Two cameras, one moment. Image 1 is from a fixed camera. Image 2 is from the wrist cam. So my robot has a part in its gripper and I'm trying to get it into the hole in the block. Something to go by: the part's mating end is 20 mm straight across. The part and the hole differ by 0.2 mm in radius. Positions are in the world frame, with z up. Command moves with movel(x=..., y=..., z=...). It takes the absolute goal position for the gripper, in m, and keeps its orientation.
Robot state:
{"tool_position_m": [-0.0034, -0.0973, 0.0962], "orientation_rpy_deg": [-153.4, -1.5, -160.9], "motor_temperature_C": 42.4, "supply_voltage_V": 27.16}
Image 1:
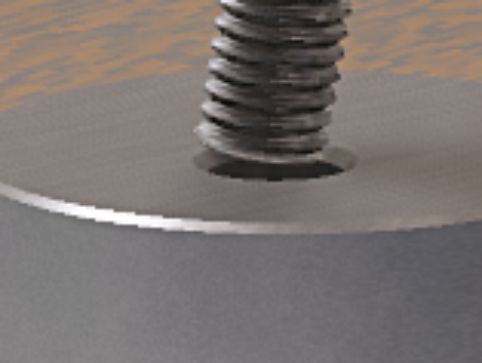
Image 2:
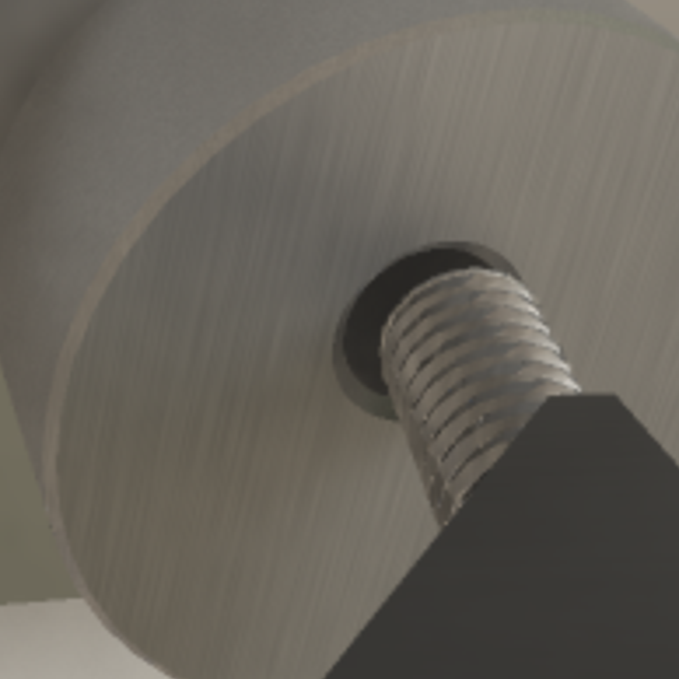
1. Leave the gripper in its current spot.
movel(x=-0.0034, y=-0.0973, z=0.0962)
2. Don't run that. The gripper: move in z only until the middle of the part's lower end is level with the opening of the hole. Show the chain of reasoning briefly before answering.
Now at [-0.0034, -0.0973, 0.0962]
Move by [0.0000, 0.0000, -0.0016]
x: -0.0034 + 0.0000 = -0.0034
y: -0.0973 + 0.0000 = -0.0973
z: 0.0962 - 0.0016 = 0.0946
=> movel(x=-0.0034, y=-0.0973, z=0.0946)
